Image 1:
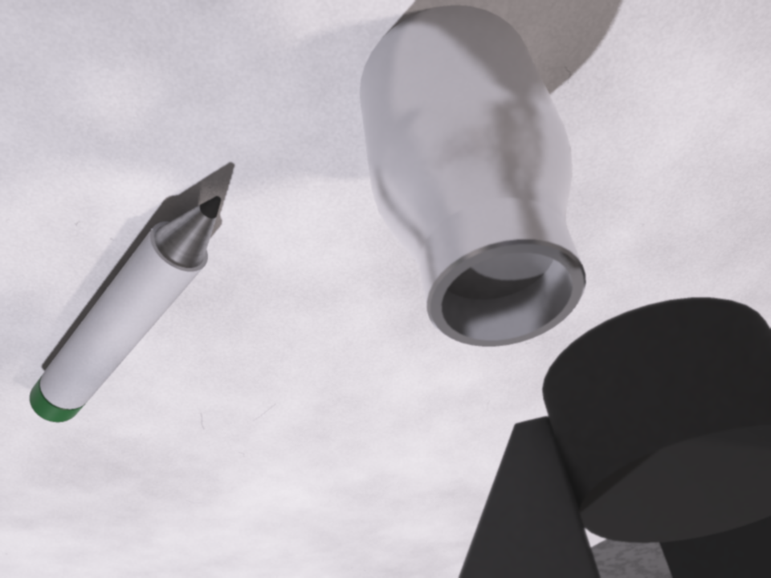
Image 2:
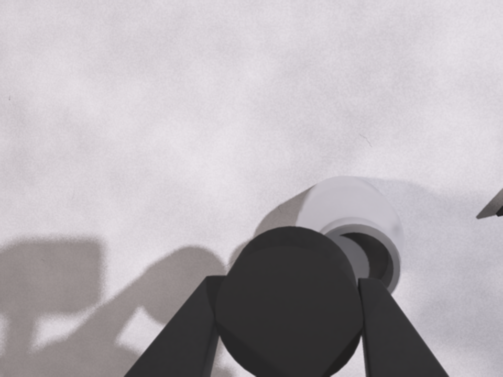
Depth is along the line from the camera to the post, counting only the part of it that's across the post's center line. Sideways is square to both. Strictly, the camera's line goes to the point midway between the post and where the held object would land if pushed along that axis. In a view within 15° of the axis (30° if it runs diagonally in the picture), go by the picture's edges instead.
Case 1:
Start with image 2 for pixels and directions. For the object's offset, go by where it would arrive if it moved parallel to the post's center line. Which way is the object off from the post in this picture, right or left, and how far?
Left, 16.0 mm
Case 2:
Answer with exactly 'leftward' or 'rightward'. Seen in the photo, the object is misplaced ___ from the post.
leftward
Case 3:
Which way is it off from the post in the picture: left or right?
Left
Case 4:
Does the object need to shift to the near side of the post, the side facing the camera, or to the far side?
far
